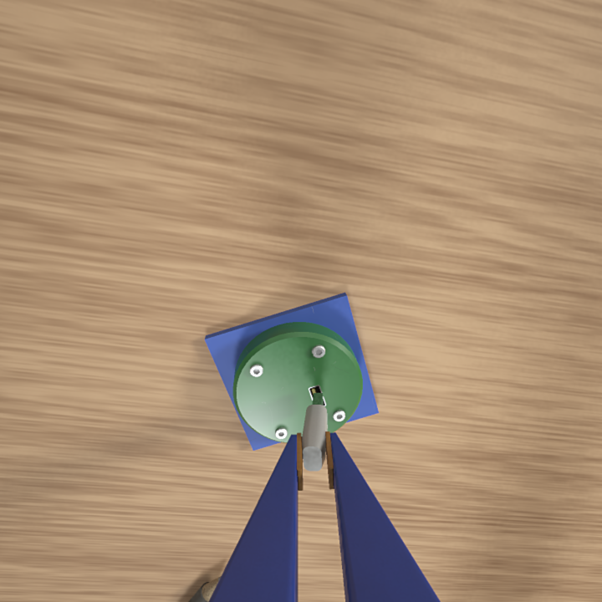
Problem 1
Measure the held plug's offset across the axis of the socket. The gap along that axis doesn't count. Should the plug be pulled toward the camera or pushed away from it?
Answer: pushed

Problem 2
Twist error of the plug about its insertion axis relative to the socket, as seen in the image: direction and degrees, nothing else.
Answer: clockwise 14°

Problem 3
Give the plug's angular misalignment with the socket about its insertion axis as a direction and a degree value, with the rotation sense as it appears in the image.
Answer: clockwise 14 deg

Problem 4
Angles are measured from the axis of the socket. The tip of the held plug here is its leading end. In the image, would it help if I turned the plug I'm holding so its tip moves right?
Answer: No
